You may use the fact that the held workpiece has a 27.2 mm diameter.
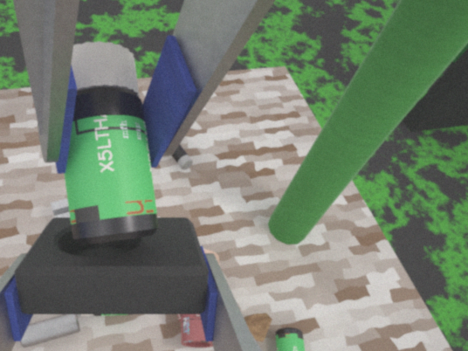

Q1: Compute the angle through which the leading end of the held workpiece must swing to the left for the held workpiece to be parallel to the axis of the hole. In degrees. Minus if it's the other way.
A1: 5
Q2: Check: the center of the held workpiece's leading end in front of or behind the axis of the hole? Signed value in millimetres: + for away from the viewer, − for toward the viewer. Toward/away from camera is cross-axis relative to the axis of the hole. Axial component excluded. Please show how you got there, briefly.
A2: Leading end at (117, 239), hole at (99, 236)
Gap along the axis ≈ 5.8 mm
Pushed straight in, it lands at (117, 255)
Its miss has a component of 20.0 px toward the viewer
Scale that way ≈ 1.21 px/mm
Offset = 20.0 / 1.21 = 16.5 mm
Answer: -16.5
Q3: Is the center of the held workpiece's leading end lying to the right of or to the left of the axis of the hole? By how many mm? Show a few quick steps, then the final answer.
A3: Leading end at (117, 239), hole at (99, 236)
Gap along the axis ≈ 5.8 mm
Pushed straight in, it lands at (117, 255)
Its miss has a component of 16.9 px to the right
Scale that way ≈ 2.91 px/mm
Offset = 16.9 / 2.91 = 5.8 mm
Answer: right, 5.8 mm
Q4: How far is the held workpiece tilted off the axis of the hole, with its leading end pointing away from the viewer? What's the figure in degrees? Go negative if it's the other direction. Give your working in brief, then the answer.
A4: If it were straight, the held workpiece would be seen about 66° from end-on
It's seen about 89° from end-on
Its back end leans 89 - 66 = 23° away from the viewer, so its leading end points toward the viewer
Answer: -23
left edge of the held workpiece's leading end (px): (80, 244)
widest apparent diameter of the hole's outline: 84 px
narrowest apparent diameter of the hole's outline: 33 px
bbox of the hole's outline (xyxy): [57, 221, 141, 255]
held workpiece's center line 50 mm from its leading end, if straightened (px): (110, 65)
